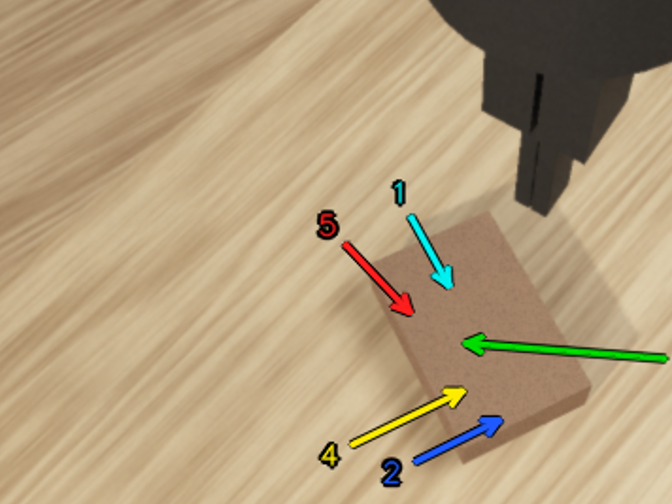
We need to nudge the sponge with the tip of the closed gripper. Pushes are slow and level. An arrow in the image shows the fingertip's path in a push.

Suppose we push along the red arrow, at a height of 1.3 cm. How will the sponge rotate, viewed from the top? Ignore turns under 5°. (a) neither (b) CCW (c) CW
b
